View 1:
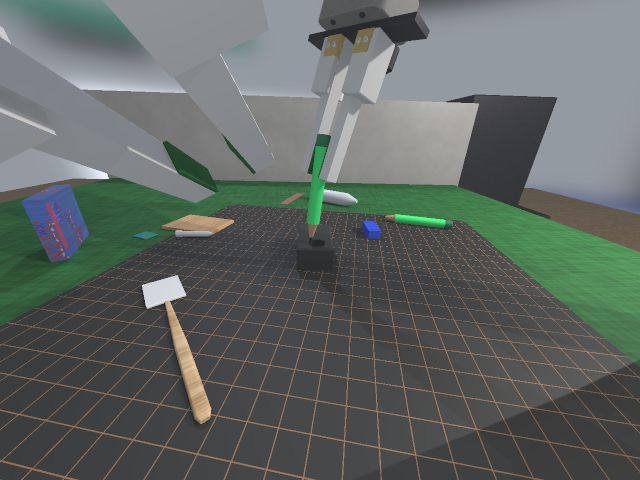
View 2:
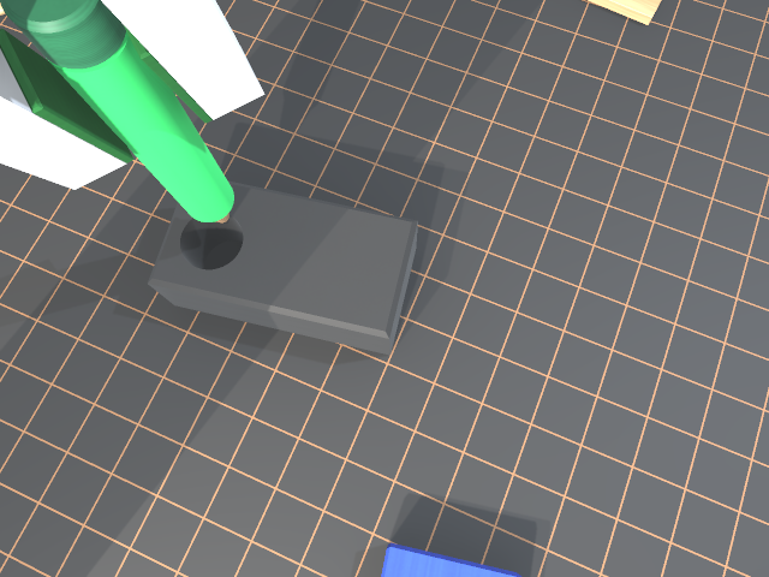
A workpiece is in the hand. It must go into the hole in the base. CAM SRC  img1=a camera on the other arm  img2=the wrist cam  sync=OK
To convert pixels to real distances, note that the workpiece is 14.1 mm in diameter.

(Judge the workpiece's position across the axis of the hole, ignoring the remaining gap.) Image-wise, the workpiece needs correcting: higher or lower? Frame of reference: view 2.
Lower
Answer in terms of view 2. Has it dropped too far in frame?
No
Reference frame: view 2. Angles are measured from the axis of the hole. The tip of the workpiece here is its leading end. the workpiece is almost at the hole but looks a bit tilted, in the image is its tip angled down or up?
its tip is angled up.
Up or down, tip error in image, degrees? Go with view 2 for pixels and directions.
Up 7°
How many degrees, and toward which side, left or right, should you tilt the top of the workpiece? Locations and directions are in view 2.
3 degrees, left
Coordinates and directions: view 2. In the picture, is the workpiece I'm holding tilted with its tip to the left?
Yes
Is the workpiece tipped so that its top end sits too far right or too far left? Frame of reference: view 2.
right
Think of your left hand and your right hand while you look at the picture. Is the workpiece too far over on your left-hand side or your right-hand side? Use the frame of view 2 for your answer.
It's too far over on the right-hand side.
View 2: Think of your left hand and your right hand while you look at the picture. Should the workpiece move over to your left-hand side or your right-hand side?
It should move over to the left-hand side.
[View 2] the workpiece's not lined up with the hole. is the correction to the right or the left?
to the left
